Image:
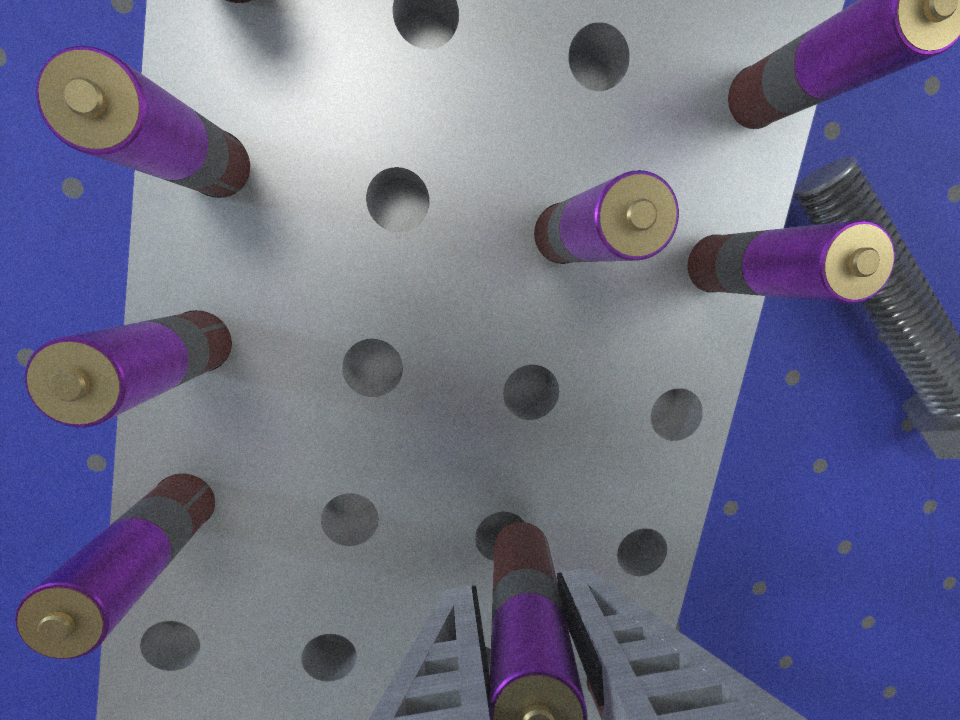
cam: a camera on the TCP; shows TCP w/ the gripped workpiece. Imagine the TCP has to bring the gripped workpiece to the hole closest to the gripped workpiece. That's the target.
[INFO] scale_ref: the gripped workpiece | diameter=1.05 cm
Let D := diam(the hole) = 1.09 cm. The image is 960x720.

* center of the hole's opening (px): (502, 536)
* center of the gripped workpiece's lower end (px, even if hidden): (521, 547)
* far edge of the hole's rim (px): (509, 560)
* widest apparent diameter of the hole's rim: 54 px
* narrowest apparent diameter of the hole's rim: 49 px
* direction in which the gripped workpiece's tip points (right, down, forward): [0.04, -0.04, 1.00]
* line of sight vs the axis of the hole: 30.7°

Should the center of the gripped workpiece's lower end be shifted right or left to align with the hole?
left

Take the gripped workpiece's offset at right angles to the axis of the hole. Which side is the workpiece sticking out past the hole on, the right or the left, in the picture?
right

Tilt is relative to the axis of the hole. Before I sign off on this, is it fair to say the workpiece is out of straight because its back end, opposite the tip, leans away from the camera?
No

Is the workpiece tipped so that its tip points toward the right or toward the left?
Its tip points toward the right.

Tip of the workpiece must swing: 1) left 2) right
1
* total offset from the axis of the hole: 3 mm
